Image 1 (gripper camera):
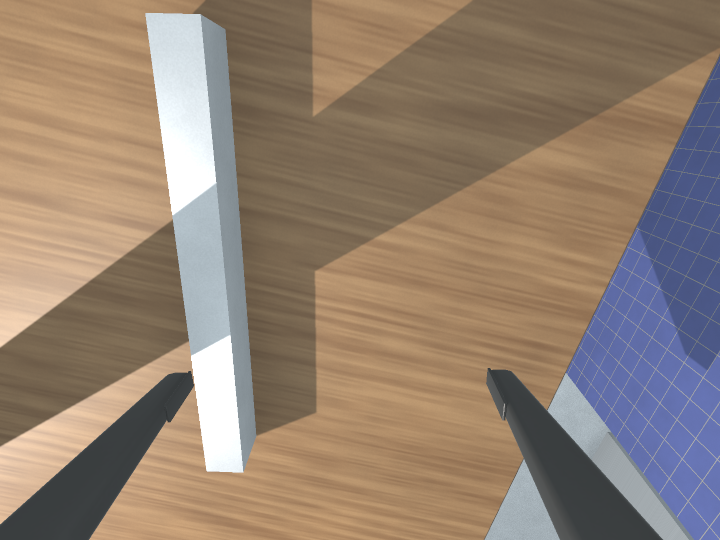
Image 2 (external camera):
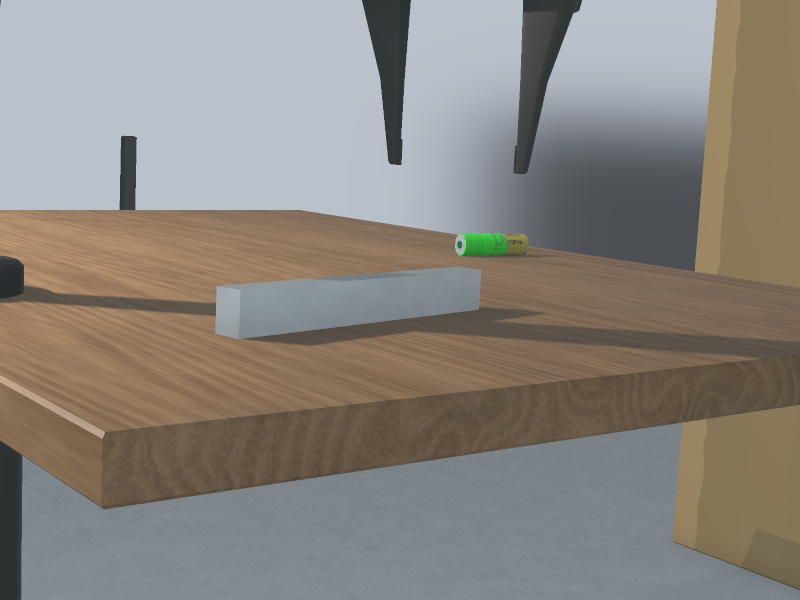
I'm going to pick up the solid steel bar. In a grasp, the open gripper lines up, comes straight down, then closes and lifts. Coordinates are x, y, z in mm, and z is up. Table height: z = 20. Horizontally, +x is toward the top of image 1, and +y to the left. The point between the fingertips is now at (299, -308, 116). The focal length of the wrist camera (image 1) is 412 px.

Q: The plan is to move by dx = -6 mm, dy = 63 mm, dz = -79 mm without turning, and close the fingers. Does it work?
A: Yes

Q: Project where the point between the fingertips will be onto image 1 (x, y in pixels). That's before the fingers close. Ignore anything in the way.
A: (216, 286)

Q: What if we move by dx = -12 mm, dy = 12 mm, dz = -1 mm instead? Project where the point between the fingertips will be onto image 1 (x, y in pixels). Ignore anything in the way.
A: (299, 409)
